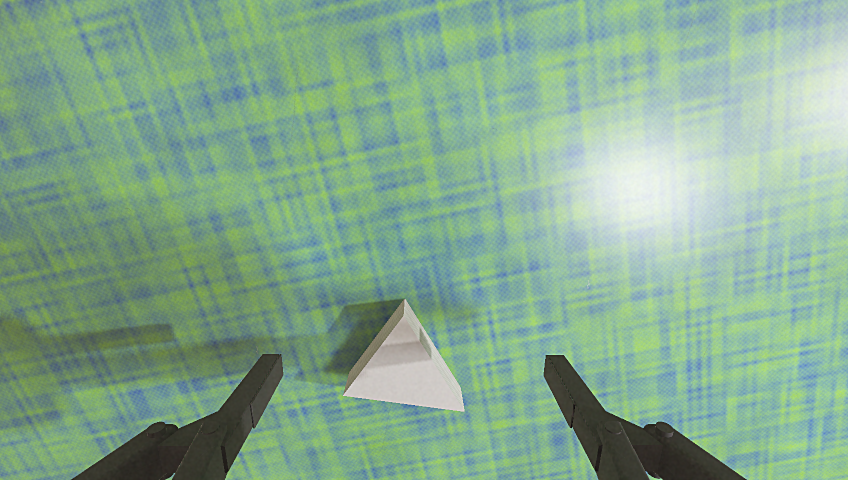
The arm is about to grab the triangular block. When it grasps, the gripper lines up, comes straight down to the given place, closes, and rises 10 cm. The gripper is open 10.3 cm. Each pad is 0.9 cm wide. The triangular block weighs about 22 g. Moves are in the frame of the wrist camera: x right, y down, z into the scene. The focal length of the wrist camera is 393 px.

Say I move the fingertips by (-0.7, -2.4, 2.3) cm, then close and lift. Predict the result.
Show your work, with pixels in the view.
Open fingertips: (284, 294) and (513, 296)
Their height above the table: 1.2 cm
Way in: clear.
Between the pads: nothing. They close 0.2 cm to the side of it.
Answer: The fingers miss it, and close on air.

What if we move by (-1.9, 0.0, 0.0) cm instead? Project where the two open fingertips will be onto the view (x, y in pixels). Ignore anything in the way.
(235, 364) and (497, 365)

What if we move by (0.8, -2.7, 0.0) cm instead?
(302, 295) and (563, 296)

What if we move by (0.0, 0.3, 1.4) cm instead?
(295, 360) and (535, 361)

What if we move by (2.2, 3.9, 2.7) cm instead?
(352, 430) and (573, 429)
